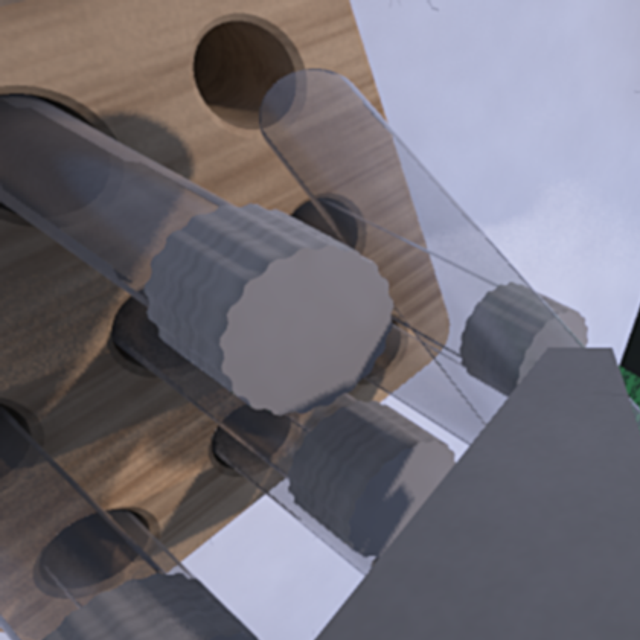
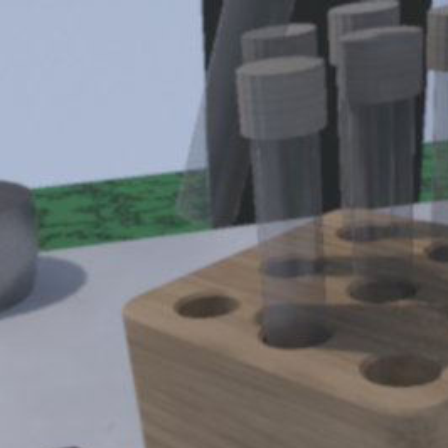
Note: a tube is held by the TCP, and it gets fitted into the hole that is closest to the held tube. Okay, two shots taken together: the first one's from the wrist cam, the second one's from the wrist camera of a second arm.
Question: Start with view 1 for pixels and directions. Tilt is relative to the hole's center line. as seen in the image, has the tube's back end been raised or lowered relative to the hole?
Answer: it's been lowered.
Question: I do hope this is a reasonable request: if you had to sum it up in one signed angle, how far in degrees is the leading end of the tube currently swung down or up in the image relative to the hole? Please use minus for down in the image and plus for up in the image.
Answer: +20°
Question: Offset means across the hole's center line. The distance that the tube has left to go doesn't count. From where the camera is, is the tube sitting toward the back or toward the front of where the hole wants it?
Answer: front
